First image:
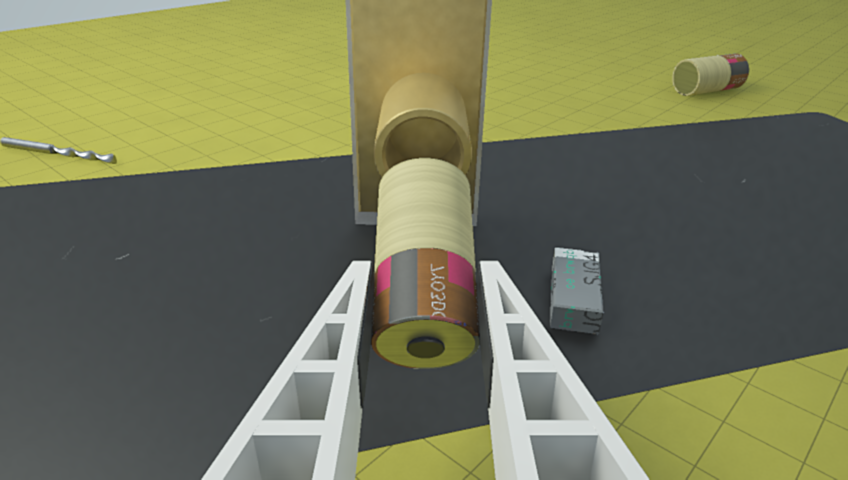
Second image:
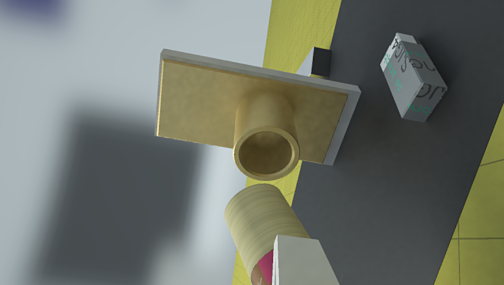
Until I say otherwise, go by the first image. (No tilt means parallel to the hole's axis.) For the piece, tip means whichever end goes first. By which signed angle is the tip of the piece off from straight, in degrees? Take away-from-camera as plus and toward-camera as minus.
-21°
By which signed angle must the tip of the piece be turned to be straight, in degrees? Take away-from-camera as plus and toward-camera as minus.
+21°
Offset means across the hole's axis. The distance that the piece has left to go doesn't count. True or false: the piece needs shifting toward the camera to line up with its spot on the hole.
False
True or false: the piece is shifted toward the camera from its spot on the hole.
True
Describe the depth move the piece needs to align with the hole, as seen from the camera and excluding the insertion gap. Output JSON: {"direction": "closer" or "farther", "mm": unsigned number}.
{"direction": "farther", "mm": 6.8}
